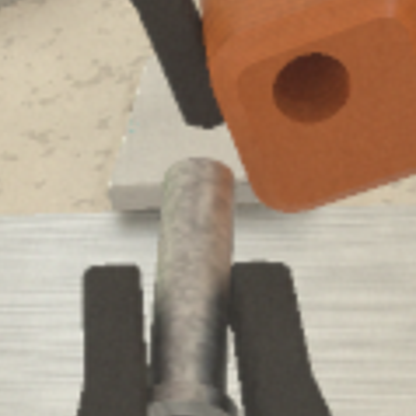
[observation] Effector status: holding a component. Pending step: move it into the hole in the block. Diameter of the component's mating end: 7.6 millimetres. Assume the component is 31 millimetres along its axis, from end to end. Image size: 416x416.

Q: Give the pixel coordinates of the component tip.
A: (199, 182)
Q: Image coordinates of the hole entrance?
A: (311, 88)
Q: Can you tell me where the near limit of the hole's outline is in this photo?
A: (306, 54)
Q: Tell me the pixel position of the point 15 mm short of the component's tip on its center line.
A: (192, 295)
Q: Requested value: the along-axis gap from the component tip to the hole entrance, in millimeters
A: 3.9
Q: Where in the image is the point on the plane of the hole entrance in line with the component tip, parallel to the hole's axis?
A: (197, 163)
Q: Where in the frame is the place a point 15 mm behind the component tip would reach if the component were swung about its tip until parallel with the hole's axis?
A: (209, 260)
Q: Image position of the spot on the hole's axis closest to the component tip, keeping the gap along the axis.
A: (316, 106)
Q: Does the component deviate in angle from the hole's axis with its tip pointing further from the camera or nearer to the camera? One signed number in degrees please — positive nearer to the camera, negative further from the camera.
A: 16
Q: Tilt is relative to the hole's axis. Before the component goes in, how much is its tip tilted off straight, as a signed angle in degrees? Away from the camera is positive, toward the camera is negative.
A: -16°
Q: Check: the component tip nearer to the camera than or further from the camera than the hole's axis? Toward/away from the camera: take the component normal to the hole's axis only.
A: Further
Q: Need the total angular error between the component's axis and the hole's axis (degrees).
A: 18
